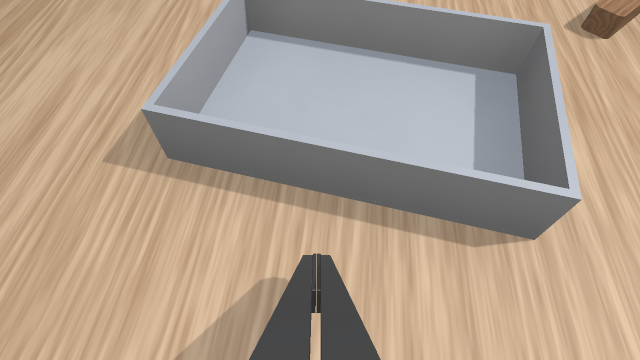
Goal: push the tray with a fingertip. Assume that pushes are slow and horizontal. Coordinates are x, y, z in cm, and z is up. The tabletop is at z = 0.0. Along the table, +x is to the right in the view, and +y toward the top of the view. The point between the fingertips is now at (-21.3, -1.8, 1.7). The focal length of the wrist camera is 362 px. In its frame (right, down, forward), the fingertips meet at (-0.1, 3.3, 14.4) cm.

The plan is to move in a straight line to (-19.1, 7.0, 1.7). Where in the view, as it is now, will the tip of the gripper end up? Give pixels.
(360, 106)

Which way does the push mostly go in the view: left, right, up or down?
up

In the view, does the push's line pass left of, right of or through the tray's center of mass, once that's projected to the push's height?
Through it

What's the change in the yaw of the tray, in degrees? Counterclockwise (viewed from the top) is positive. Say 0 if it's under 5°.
0
